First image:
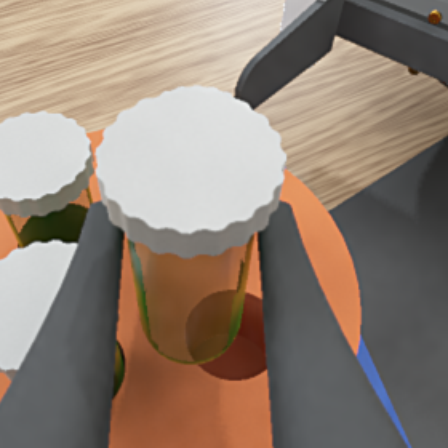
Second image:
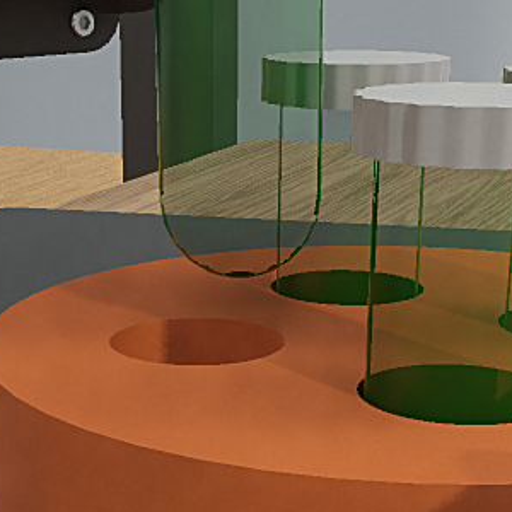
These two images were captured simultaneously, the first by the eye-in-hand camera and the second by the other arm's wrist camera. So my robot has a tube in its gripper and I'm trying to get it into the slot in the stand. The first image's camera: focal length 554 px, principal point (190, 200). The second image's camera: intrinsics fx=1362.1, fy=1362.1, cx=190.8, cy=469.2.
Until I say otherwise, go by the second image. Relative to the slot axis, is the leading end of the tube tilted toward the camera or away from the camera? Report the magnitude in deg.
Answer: Away, 1°
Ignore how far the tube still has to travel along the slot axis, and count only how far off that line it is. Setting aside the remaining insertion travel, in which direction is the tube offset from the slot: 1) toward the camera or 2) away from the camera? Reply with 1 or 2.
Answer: 2
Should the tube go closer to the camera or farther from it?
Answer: Closer
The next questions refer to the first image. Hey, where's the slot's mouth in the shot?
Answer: (233, 332)
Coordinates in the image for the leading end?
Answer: (190, 333)
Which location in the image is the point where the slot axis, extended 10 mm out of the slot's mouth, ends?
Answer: (234, 316)
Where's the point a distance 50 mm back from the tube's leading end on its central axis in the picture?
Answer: (190, 214)
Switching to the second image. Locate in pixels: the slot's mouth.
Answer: (197, 340)
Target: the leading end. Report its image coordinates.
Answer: (240, 274)
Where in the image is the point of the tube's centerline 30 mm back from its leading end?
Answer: (239, 65)
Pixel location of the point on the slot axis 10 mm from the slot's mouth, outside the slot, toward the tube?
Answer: (197, 272)
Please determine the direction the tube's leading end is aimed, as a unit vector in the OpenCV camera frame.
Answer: [0.02, 0.93, 0.37]
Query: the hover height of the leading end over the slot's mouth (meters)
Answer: 0.0074 m
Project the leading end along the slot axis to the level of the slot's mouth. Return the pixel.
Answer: (239, 323)
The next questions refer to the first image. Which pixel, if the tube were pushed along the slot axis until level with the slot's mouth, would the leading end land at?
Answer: (191, 345)
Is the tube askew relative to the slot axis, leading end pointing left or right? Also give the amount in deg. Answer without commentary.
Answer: Left, 1°
